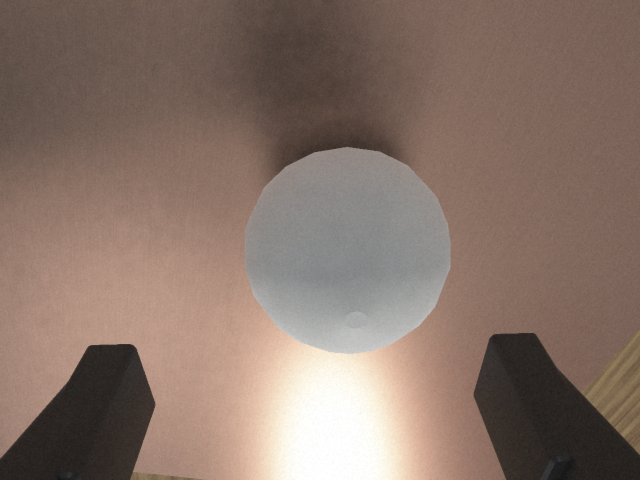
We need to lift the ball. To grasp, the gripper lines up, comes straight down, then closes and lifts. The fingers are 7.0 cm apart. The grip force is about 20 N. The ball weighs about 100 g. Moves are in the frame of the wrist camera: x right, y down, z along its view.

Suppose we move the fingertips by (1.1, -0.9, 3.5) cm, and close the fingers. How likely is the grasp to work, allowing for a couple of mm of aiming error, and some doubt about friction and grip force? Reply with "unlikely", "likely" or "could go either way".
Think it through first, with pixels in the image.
Open fingertips: (233, 307) and (472, 301)
Their height above the table: 6.1 cm
Way in: clear.
The fingers overlap it by 0.8 cm from their tips.
They meet a corner or a slope.
That's too steep for friction to hold.
Answer: unlikely

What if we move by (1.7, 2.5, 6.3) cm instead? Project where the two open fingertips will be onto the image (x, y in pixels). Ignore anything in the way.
(266, 390) and (460, 384)

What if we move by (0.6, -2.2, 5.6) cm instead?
(231, 259) and (437, 254)

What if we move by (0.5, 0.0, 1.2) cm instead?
(190, 360) and (484, 352)

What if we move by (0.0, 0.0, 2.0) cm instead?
(178, 351) and (451, 343)

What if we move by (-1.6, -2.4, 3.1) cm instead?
(134, 254) and (382, 249)

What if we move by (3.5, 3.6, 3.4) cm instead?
(317, 461) and (556, 453)
